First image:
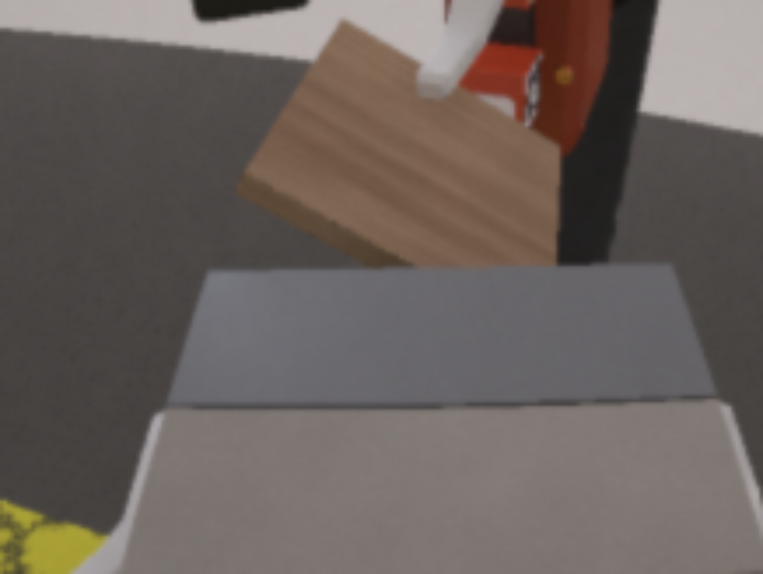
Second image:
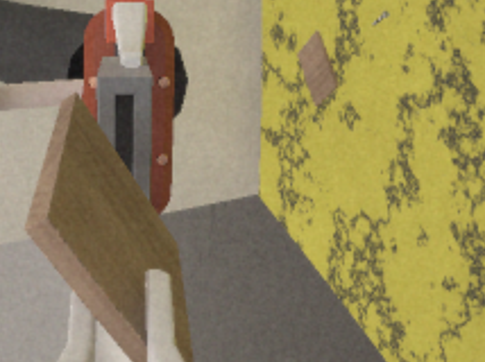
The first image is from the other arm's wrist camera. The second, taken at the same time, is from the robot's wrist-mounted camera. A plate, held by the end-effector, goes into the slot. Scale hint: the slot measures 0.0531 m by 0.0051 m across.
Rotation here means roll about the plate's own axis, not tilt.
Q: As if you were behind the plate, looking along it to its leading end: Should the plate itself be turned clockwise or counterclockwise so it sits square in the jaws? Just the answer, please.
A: Clockwise
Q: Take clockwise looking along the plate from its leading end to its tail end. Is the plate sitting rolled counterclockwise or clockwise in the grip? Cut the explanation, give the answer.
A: Clockwise
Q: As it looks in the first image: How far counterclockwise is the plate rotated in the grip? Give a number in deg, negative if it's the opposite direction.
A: -31.2
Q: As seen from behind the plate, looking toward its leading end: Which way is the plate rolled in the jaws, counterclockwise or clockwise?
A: Counterclockwise
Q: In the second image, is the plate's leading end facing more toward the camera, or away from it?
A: Away
